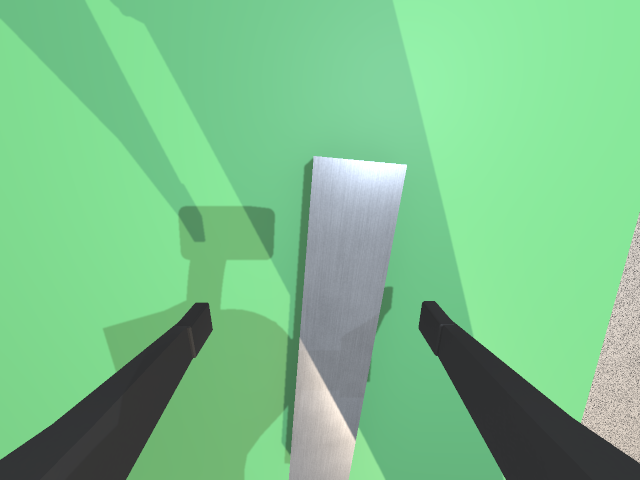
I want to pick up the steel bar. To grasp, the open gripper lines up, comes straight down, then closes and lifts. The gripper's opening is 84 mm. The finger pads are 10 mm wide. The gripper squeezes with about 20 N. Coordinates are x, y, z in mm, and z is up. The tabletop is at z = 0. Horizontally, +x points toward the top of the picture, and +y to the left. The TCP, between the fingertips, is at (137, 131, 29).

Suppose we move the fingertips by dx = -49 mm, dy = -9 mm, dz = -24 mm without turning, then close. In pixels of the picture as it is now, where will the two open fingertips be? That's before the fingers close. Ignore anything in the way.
(257, 367) and (408, 366)

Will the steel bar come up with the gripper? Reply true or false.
true

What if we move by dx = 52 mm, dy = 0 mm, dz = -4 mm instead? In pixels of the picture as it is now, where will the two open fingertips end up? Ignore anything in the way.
(196, 181) and (433, 182)

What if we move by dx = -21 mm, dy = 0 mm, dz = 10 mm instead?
(208, 378) and (423, 375)

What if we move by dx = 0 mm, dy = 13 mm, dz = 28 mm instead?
(126, 372) and (412, 370)

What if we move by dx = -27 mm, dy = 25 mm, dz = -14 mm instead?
(179, 348) and (351, 347)
